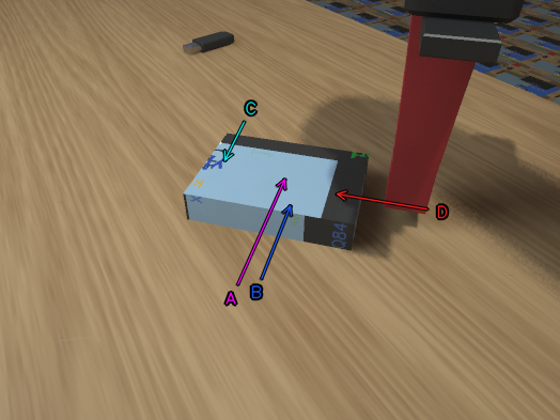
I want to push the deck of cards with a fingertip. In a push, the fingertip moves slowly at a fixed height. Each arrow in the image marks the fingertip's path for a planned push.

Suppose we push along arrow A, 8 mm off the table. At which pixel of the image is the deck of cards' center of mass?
[282, 185]

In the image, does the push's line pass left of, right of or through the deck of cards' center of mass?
Through it

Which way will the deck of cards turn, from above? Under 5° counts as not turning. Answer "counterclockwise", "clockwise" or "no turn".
no turn
